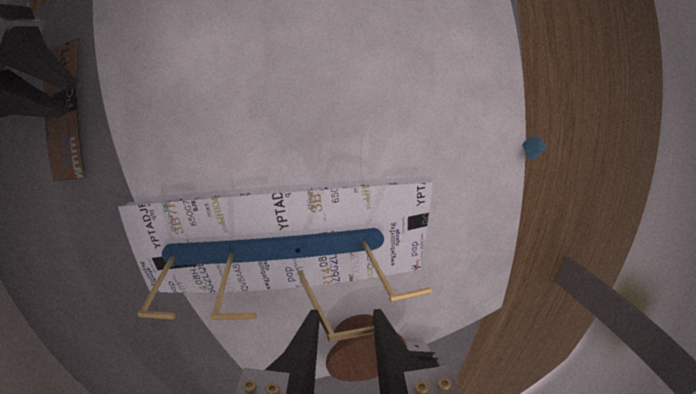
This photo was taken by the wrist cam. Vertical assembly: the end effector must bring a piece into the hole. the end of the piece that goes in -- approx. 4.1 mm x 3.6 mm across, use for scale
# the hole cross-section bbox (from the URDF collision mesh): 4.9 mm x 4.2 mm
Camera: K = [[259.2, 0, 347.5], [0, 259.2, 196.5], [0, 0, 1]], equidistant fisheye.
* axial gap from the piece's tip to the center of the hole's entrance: 0.0161 m
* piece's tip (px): (300, 272)

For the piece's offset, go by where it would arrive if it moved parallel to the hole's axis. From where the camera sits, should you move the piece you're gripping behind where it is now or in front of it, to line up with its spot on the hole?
In front
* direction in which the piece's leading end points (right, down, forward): [-0.38, -0.23, 0.90]

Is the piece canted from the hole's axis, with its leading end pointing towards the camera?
no

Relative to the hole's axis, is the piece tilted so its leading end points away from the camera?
yes
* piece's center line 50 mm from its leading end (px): (321, 316)
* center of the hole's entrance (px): (297, 250)
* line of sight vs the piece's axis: 32°
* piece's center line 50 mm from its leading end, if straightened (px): (306, 326)
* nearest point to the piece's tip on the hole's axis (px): (299, 263)

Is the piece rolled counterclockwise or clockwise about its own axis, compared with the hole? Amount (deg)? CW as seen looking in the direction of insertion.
Unclear from this view: probably between 35° clockwise and 14° counterclockwise. A closer look or another angle would help.
